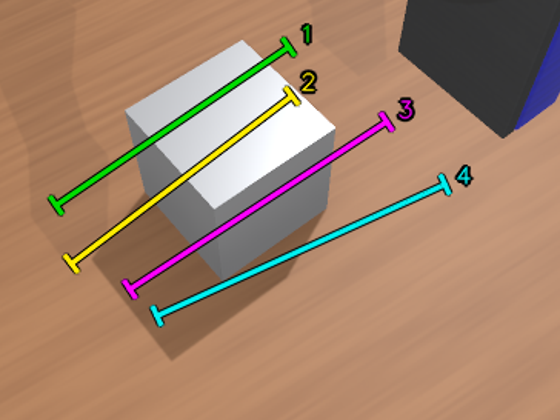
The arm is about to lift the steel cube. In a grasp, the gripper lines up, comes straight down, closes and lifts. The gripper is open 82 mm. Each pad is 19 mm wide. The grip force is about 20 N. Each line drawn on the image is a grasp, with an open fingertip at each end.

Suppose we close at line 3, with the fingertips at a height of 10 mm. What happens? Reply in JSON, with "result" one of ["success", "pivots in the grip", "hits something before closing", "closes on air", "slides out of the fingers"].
{"result": "success"}
